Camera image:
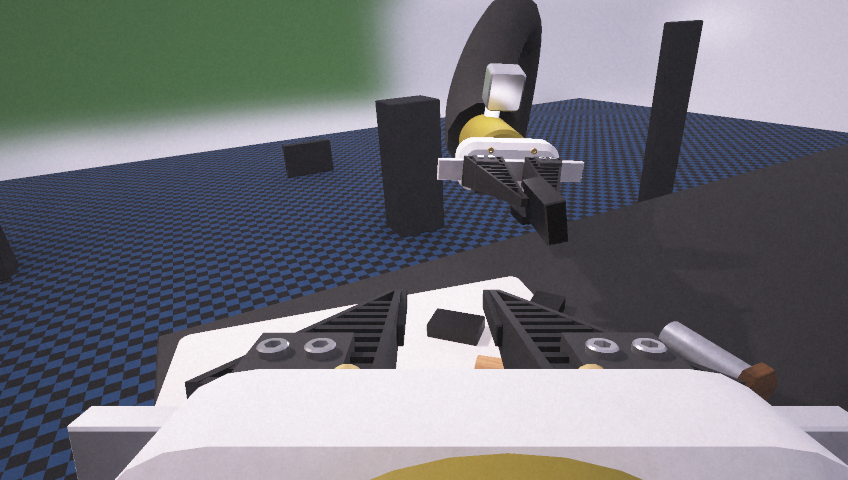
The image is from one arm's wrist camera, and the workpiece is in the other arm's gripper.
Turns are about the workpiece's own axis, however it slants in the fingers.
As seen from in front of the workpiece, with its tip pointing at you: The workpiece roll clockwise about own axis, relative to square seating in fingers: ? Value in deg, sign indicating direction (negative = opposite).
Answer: -14
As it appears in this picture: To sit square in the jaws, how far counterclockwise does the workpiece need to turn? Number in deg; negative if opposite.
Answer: -14
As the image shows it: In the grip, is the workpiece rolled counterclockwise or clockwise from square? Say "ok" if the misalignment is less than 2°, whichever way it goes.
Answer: counterclockwise
